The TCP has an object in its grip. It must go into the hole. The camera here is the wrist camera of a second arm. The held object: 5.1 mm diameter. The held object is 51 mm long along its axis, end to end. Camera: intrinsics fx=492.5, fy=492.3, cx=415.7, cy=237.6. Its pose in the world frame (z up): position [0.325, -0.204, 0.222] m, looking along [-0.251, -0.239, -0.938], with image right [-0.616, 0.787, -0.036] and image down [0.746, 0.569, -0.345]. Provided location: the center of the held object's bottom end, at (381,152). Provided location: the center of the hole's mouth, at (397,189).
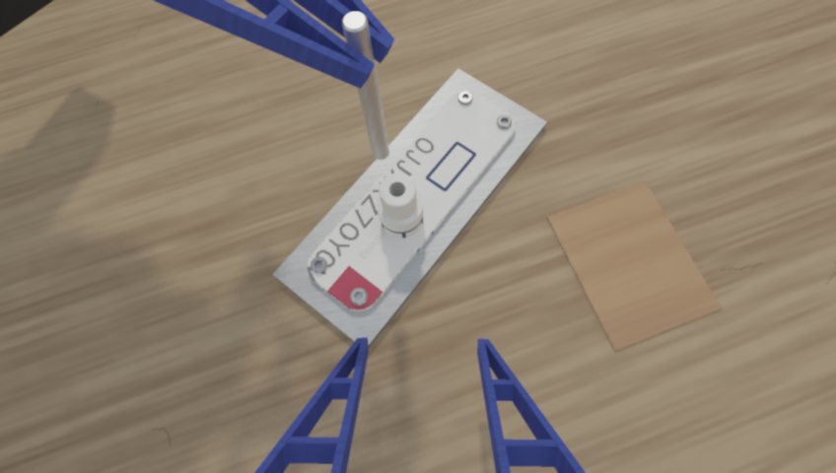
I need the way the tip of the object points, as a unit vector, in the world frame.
[0.00, 0.00, -1.00]
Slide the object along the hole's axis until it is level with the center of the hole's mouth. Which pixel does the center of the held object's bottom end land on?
(387,185)
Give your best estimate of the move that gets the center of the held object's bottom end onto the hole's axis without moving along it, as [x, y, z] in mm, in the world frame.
[-0.8, 3.4, 0.0]
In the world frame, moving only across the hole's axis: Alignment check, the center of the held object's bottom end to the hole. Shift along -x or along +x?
-x
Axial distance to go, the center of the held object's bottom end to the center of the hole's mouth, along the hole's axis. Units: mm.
21 mm
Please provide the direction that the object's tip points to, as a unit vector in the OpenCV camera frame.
[0.04, 0.35, 0.94]
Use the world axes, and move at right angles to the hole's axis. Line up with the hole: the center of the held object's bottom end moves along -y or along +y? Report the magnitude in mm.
+y, 3 mm
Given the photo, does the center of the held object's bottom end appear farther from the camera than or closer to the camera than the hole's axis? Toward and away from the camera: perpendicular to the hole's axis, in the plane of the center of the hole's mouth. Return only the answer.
farther
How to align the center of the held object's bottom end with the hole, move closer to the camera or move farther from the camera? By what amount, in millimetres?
closer, 2 mm
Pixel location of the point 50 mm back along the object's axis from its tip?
(355,24)
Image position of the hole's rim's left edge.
(389,190)
